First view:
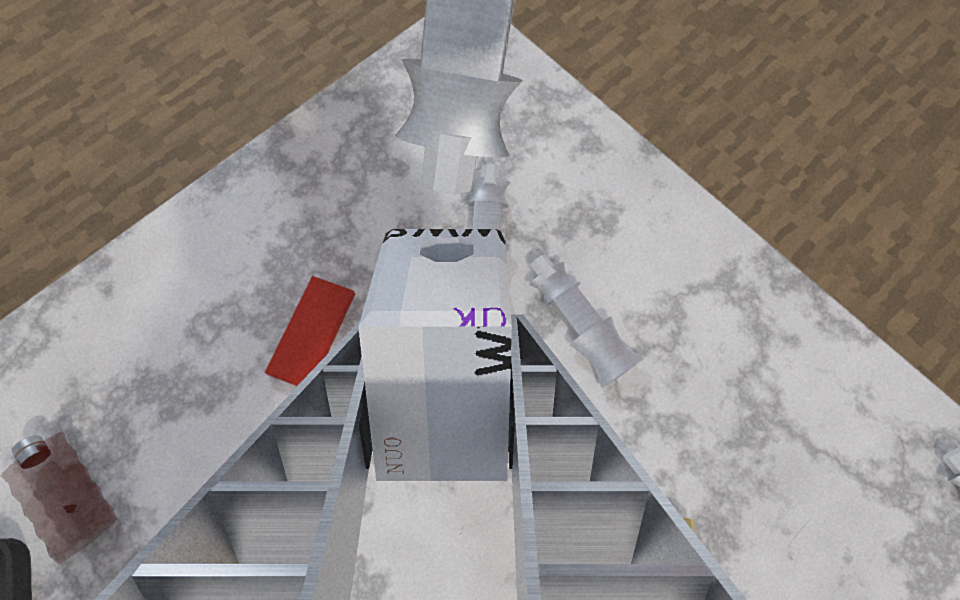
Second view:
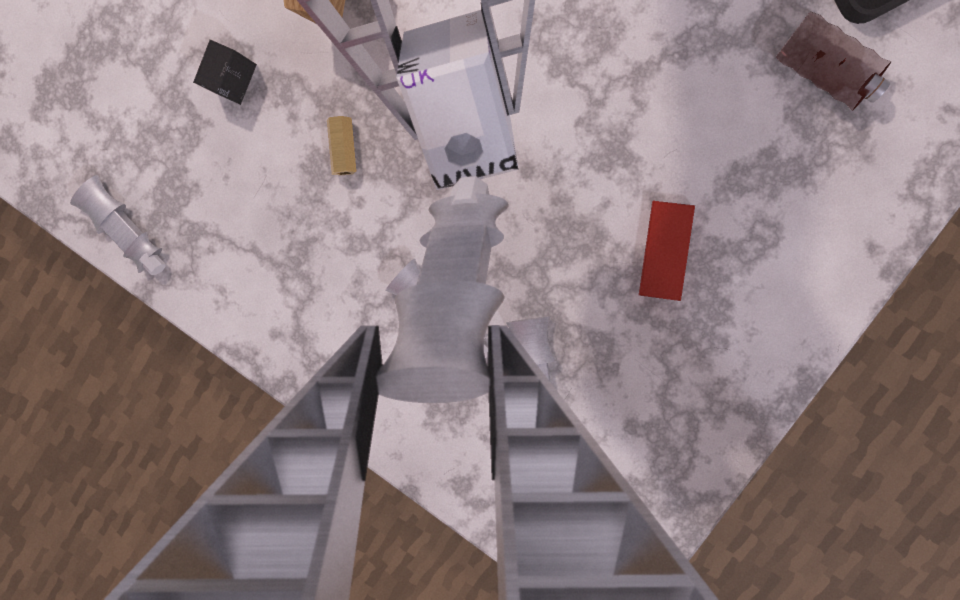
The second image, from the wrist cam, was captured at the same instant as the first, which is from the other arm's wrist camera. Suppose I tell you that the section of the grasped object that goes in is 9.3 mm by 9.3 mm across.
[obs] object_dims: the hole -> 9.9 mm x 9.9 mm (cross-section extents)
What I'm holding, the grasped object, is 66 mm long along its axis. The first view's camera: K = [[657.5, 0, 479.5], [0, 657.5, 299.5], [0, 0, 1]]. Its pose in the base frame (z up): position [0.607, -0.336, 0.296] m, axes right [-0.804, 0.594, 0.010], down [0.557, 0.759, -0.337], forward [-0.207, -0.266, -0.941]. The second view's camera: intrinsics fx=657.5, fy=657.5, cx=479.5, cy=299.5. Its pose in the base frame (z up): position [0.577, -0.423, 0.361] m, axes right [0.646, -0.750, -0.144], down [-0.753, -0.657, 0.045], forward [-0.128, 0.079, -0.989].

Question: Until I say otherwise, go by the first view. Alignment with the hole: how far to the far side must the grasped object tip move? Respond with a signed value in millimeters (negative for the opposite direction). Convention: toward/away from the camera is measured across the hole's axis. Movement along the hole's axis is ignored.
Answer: -6.6

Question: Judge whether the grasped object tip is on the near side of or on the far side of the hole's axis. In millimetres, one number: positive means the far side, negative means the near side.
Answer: 6.6

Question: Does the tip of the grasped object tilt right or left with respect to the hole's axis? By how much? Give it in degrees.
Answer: 9° left

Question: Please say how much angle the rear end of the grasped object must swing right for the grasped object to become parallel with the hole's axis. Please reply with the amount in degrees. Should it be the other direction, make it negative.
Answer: -9

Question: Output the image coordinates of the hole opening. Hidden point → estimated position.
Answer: (447, 249)

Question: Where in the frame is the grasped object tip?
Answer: (446, 184)

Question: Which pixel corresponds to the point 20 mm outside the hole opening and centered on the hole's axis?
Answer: (444, 143)

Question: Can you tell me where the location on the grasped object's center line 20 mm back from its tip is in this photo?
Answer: (461, 74)

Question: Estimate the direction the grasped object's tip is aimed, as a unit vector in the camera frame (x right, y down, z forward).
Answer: [-0.15, 0.85, 0.50]

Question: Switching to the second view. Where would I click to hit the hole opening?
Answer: (464, 150)

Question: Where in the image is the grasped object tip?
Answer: (471, 191)

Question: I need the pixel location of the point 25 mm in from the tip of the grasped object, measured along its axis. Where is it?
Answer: (459, 250)

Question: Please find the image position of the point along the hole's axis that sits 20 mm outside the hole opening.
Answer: (465, 189)

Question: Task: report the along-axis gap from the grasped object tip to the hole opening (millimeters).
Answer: 10.2

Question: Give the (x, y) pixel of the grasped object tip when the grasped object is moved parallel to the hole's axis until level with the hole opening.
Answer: (470, 171)

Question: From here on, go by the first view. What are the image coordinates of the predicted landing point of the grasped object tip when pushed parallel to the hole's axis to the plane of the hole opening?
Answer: (448, 233)

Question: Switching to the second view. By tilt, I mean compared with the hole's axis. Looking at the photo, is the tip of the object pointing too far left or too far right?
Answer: It's pointing too far right.

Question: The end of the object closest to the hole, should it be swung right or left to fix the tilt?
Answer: It should be swung left.
